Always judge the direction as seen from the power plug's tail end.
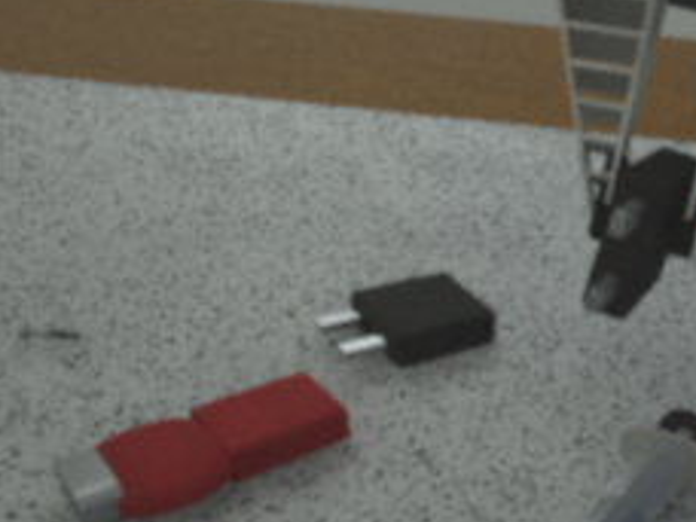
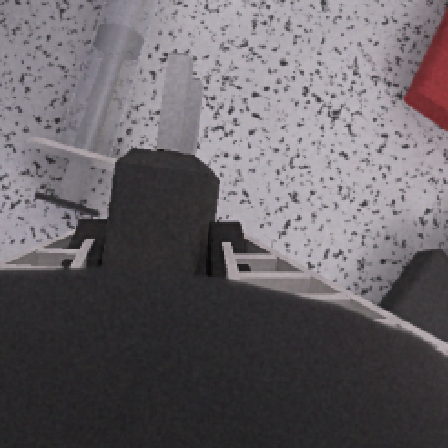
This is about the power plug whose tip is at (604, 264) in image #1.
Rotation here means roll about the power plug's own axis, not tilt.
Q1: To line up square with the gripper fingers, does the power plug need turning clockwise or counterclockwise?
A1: clockwise
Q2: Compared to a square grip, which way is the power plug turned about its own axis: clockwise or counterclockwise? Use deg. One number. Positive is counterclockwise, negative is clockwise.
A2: 6.9
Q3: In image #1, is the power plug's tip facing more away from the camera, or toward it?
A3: toward
